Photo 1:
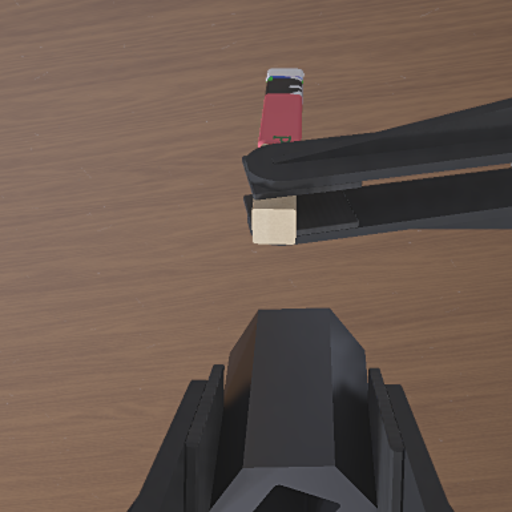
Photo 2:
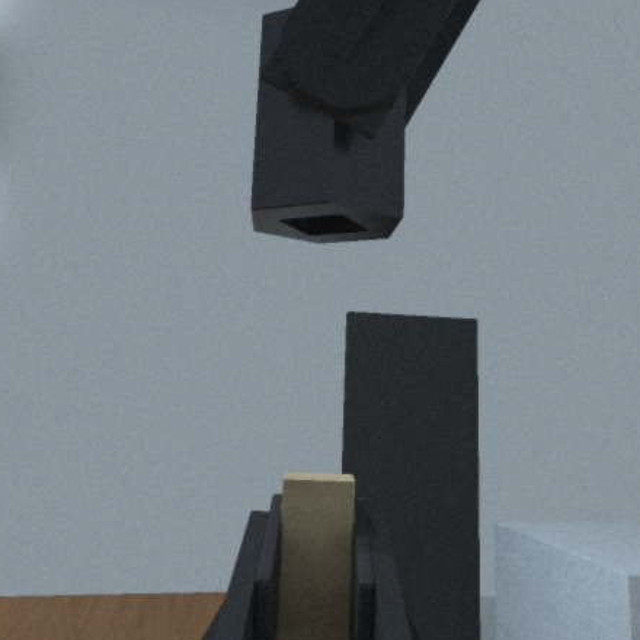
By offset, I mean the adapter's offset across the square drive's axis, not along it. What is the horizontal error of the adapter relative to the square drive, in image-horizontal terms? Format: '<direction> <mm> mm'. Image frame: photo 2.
left 0.8 mm
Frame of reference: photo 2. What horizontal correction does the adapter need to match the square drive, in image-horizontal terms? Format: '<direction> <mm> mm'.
right 0.8 mm
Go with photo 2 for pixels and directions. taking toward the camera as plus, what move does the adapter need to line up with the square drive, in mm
-7.6 mm
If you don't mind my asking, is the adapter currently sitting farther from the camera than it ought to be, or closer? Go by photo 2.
closer
